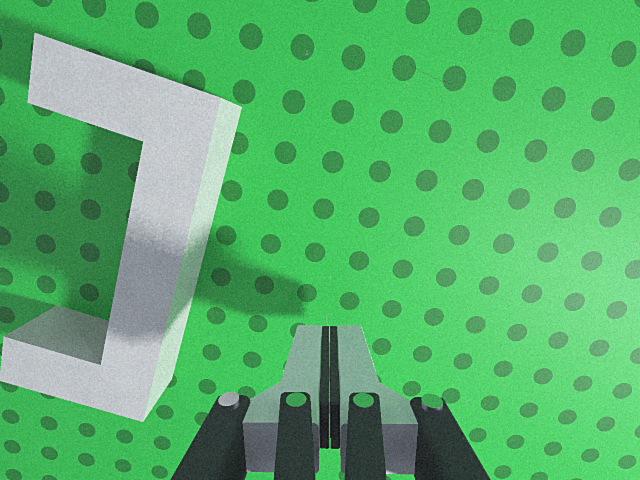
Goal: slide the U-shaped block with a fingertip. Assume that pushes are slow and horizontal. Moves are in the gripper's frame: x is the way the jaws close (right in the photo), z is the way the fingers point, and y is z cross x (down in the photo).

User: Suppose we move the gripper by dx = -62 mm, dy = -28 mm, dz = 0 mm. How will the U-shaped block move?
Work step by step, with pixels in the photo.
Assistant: The push goes from (329, 343) to (135, 263).
In the photo, it goes mostly left.
The center of mass is at (139, 252). Projected to the push's height, it's at (127, 258).
The push's line passes through the center of mass.
Pushing left, through the center of mass, slides it with almost no turn.
Answer: It slides along with almost no turn.

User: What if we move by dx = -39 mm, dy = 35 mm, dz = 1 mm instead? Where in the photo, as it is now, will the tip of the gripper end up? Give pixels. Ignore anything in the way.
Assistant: (223, 424)

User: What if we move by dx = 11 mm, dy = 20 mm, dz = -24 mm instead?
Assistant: (368, 450)
